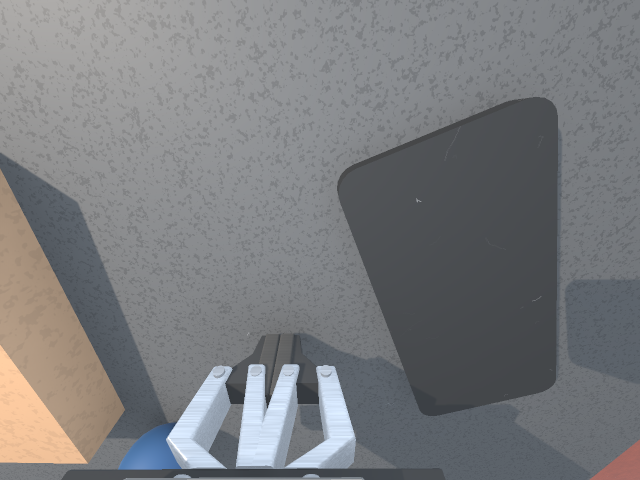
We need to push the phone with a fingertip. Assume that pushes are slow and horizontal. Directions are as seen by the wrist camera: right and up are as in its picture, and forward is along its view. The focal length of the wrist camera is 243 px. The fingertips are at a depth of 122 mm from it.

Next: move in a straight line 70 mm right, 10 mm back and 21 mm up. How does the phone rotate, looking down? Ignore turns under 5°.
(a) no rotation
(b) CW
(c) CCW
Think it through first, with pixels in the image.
The push goes from (281, 345) to (430, 309).
In the image, it goes mostly right.
The center of mass is at (462, 300).
The push's line passes through the center of mass.
Pushing right, through the center of mass, slides it with almost no turn.
Answer: a

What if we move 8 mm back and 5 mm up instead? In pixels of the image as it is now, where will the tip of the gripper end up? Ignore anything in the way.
(279, 340)

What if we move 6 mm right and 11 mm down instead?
(293, 367)

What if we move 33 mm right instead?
(347, 345)

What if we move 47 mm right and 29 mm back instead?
(393, 378)
